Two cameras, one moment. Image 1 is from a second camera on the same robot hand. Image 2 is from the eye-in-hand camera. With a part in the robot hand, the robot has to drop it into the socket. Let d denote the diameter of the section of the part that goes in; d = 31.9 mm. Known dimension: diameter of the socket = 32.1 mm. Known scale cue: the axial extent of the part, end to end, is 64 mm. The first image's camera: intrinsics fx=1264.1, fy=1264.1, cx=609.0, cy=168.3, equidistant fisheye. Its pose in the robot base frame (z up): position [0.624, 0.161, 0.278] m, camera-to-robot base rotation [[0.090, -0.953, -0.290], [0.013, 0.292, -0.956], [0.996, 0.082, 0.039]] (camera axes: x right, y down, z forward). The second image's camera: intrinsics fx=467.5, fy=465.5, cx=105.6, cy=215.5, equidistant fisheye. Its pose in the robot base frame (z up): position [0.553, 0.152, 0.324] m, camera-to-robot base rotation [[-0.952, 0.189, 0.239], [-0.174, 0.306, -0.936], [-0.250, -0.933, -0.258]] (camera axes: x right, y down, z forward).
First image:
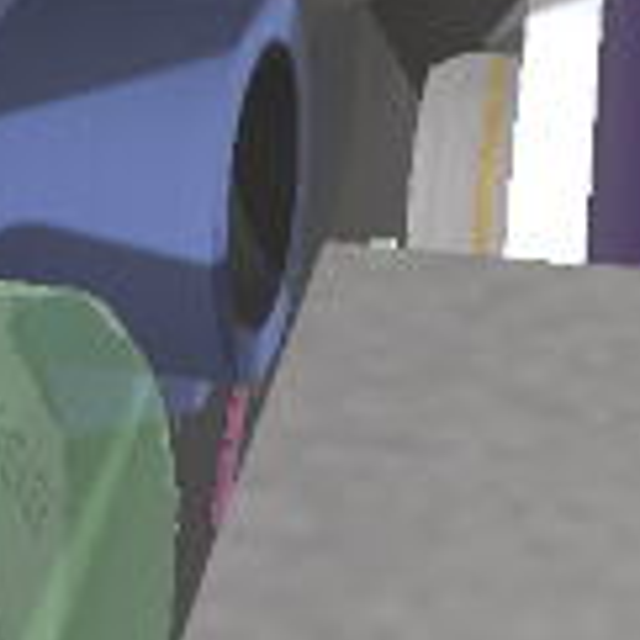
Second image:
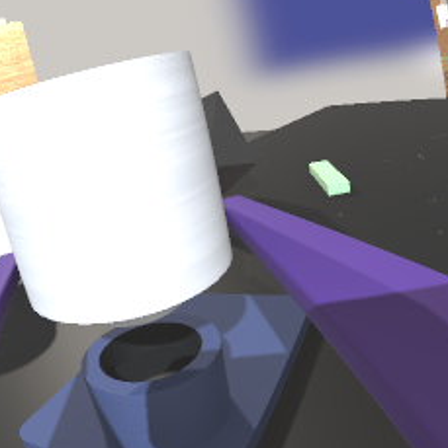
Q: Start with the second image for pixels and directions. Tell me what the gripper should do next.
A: It's lined up and straight, so guide it straight in.
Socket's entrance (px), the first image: [267, 185]
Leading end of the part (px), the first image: [423, 199]
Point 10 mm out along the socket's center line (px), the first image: [357, 193]
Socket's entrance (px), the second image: [149, 349]
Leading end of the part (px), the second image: [137, 301]
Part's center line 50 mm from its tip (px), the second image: [93, 131]
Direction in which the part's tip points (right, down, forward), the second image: [0.25, 0.94, 0.25]
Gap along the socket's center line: 17 mm
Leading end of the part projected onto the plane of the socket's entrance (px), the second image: [149, 349]
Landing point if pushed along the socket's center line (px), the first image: [267, 185]
